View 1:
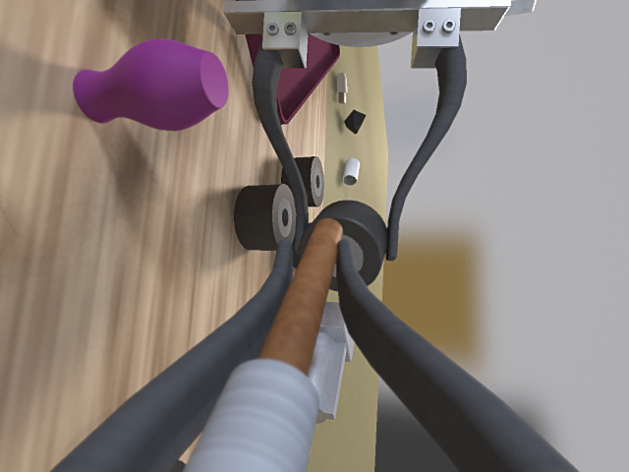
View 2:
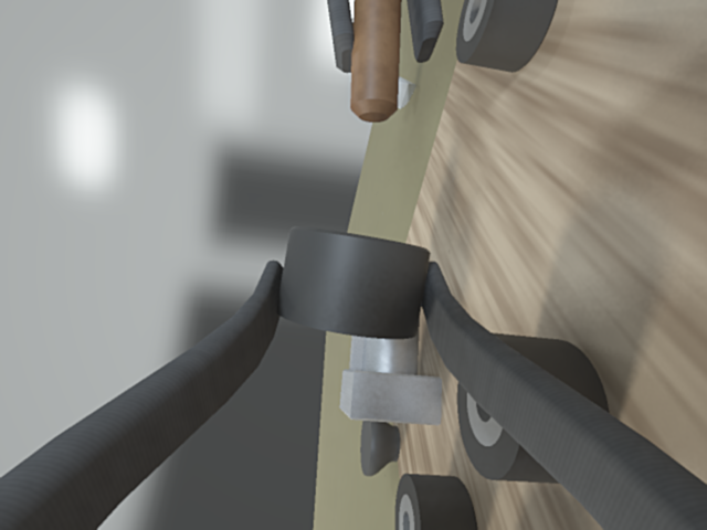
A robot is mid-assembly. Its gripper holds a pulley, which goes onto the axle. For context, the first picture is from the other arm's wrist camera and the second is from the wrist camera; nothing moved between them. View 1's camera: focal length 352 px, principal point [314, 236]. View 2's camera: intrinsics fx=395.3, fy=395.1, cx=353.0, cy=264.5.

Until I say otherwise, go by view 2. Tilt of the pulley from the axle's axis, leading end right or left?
right
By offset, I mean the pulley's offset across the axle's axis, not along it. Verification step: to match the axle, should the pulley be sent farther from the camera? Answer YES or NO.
NO
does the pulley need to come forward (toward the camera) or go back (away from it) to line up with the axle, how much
forward, 23 mm
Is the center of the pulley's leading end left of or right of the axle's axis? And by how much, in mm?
2 mm left
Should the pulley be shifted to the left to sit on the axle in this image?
No
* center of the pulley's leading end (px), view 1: [338, 256]
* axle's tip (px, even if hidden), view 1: [329, 229]
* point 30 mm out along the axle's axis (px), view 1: [338, 200]
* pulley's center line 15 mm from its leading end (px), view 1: [346, 242]
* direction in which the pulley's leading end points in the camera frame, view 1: [-0.30, 0.40, -0.87]
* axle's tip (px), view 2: [373, 117]
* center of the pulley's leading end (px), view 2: [360, 238]
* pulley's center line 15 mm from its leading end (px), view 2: [351, 295]
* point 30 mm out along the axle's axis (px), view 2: [368, 266]
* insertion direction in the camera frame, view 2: [0.03, -1.00, -0.02]
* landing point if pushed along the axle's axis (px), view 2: [363, 148]
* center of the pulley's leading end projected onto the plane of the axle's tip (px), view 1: [331, 286]
